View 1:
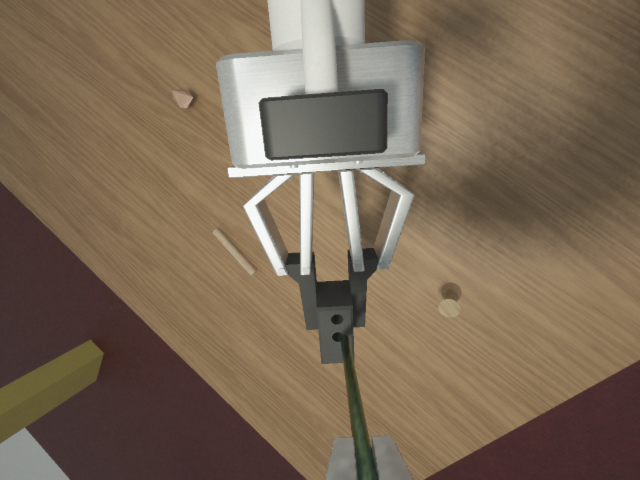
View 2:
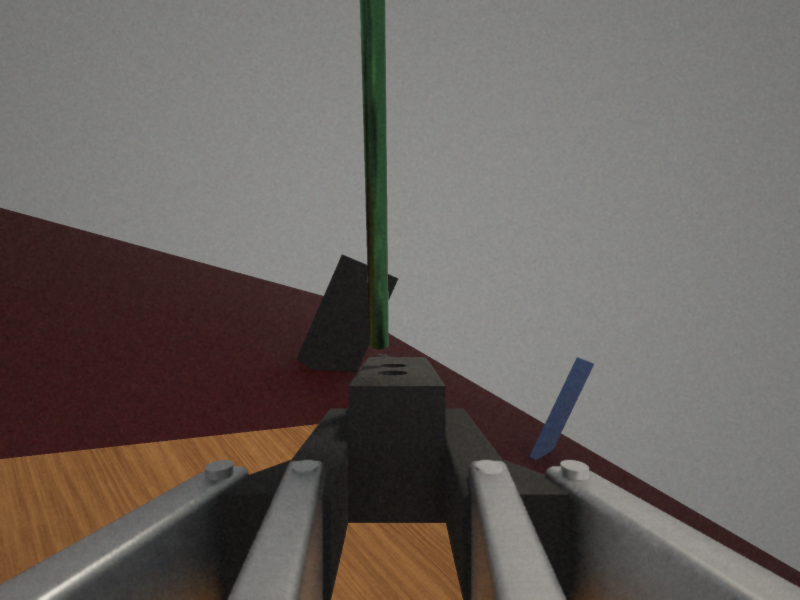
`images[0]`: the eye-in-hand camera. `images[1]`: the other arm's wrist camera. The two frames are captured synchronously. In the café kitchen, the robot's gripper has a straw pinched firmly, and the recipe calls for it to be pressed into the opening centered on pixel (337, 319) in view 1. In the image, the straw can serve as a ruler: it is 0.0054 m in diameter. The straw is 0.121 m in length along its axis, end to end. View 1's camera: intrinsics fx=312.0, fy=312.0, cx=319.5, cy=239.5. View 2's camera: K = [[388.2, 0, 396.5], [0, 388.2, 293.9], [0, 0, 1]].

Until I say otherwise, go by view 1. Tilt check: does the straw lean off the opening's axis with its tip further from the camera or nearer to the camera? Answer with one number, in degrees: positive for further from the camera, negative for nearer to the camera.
22

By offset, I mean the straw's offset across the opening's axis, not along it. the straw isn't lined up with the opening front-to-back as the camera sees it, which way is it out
back, away from the camera

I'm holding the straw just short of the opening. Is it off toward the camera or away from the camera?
It's off away from the camera.
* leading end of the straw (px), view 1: (344,339)
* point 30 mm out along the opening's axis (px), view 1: (339,355)
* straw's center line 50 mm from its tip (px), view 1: (350,377)
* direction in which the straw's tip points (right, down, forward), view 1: [0.02, -0.02, 1.00]
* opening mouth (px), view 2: (392,372)
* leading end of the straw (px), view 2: (379,344)
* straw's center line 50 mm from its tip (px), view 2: (375,153)
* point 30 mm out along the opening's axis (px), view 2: (392,253)
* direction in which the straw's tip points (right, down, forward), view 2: [0.00, 0.94, 0.33]
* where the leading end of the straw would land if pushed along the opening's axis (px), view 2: (379,367)
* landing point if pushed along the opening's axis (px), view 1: (344,332)
